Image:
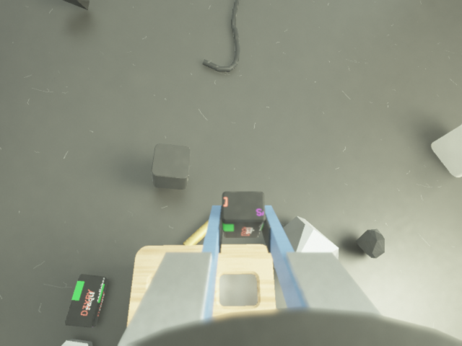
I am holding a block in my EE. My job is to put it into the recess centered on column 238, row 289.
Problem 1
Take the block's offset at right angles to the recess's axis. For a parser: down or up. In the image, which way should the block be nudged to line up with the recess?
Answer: down
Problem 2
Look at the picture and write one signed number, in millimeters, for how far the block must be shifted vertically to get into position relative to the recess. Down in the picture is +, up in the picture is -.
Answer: +33.2 mm
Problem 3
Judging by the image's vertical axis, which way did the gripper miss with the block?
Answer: Up
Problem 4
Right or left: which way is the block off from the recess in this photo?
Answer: It's off to the right.
